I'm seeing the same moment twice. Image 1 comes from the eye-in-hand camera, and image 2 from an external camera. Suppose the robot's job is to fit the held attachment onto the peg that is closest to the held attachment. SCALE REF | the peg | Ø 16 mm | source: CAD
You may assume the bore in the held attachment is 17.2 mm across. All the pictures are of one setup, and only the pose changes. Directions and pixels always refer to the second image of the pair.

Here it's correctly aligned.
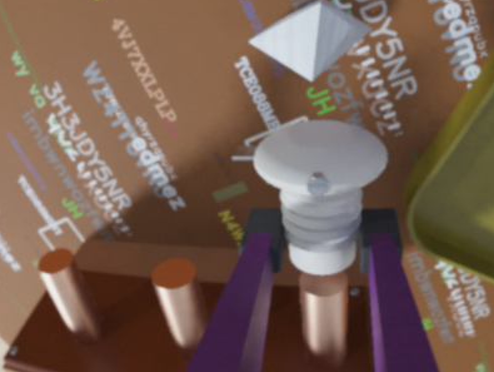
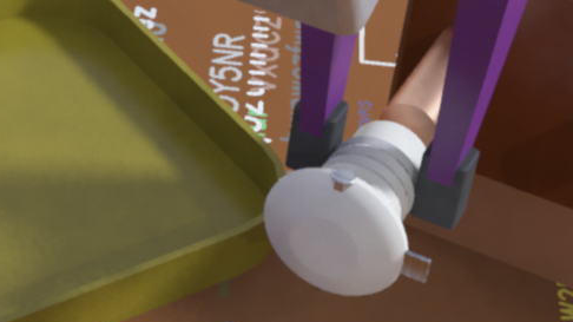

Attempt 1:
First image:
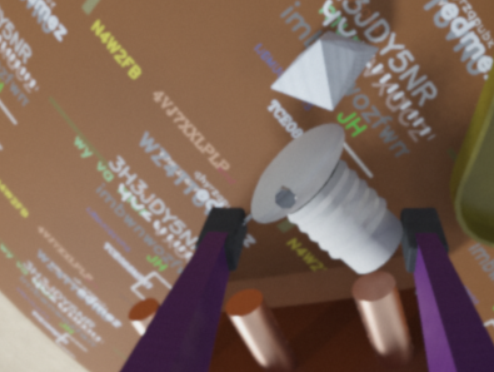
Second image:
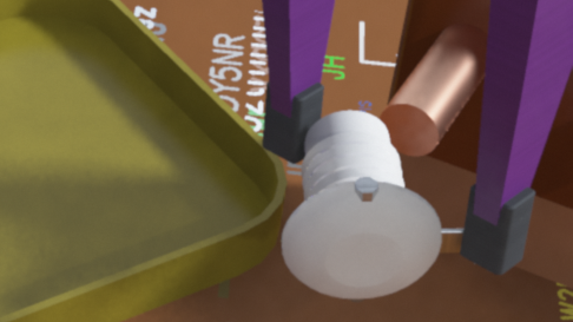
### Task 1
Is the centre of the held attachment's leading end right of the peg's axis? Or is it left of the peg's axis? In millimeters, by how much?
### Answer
left, 10.6 mm

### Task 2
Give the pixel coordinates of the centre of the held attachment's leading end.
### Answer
(346,141)

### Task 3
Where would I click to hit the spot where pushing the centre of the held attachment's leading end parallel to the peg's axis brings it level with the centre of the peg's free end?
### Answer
(386,89)

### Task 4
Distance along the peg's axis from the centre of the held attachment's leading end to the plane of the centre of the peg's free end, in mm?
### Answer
24.8 mm

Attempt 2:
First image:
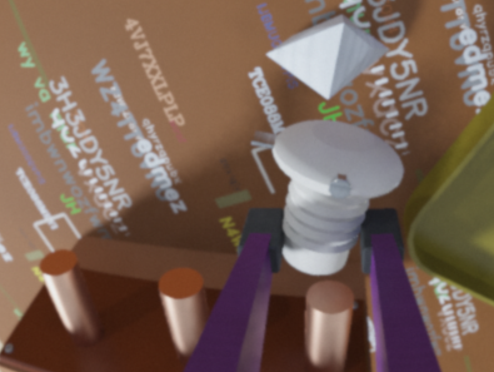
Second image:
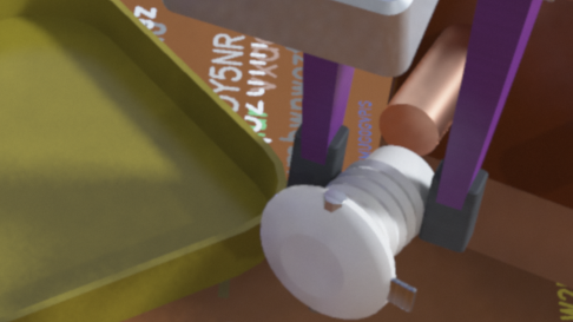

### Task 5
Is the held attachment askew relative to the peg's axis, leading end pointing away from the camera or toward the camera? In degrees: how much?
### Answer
toward, 3°

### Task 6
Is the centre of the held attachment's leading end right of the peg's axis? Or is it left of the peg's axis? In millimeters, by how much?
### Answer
right, 6.3 mm

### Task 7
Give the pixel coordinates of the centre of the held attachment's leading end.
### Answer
(403,181)

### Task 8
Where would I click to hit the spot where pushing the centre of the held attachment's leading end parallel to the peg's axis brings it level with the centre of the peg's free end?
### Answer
(430,142)

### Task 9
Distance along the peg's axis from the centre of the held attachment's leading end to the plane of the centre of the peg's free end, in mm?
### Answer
18.1 mm

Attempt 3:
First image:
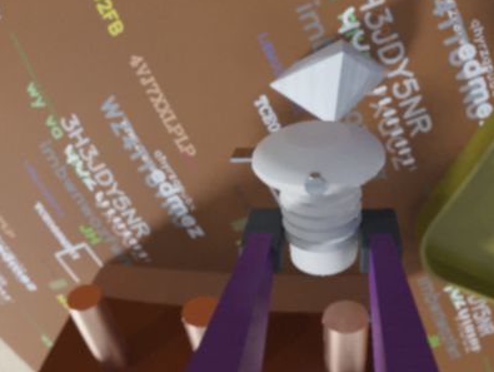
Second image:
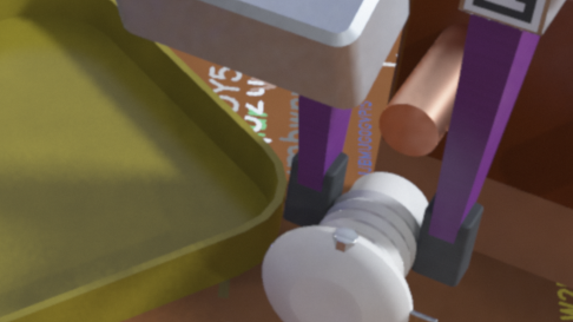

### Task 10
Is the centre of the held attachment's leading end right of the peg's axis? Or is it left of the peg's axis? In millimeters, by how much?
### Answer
right, 7.2 mm

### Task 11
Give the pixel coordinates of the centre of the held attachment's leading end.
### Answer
(390,206)

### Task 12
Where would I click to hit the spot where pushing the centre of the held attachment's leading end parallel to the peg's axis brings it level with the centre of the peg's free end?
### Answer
(434,143)

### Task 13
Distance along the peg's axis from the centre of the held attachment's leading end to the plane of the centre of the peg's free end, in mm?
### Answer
28.8 mm

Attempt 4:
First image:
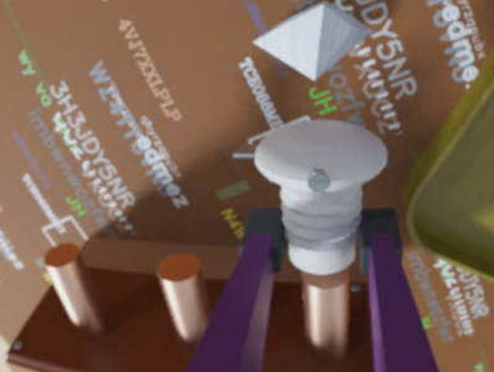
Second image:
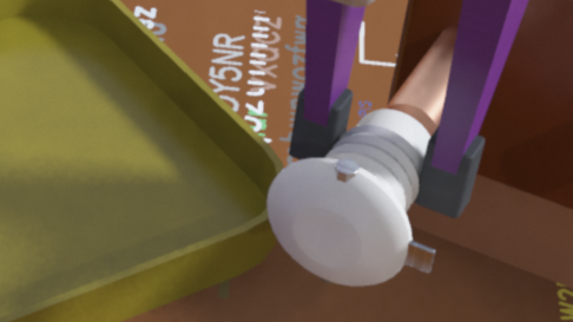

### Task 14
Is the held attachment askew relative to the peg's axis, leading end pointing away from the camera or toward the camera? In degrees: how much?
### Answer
toward, 1°

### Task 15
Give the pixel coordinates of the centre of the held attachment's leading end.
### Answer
(395,143)

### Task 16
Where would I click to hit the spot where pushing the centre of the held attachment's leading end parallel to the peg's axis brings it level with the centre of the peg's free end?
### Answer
(414,117)

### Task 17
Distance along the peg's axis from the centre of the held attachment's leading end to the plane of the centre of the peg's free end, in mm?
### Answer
12.2 mm

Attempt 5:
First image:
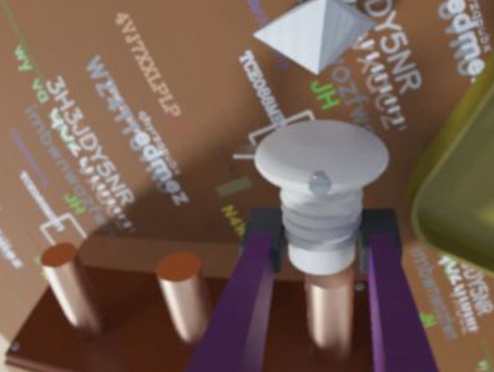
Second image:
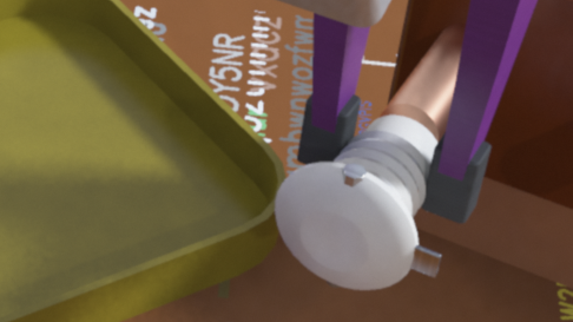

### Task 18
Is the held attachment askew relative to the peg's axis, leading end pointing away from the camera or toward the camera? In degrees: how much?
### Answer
toward, 1°

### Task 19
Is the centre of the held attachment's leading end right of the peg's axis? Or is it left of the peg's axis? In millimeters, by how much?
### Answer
right, 1.7 mm

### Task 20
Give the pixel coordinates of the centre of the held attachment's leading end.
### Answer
(403,148)

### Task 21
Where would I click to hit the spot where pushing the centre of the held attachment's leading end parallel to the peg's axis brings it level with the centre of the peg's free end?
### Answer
(416,129)

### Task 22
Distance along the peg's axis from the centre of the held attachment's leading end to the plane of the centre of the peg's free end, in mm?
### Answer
9.2 mm
